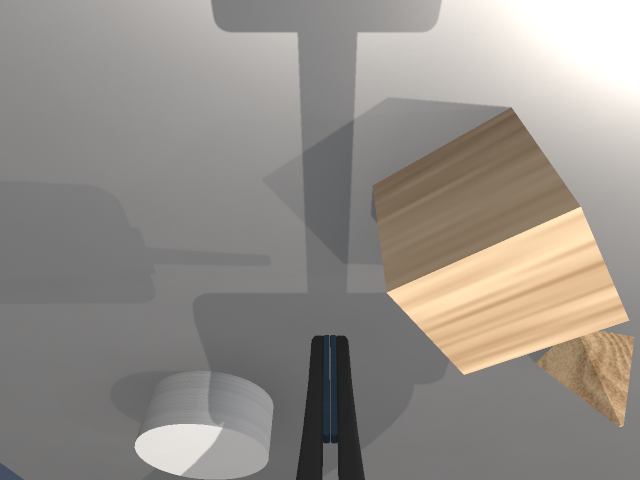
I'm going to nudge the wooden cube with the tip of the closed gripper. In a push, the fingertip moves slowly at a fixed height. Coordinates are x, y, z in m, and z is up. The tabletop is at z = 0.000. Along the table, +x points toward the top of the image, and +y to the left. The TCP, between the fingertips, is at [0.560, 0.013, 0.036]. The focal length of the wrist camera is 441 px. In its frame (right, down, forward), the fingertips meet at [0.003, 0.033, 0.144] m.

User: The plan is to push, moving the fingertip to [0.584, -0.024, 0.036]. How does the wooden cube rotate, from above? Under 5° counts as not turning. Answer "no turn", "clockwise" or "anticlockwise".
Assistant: no turn

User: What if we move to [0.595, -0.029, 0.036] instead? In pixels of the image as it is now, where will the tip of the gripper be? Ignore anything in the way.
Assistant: [484, 263]
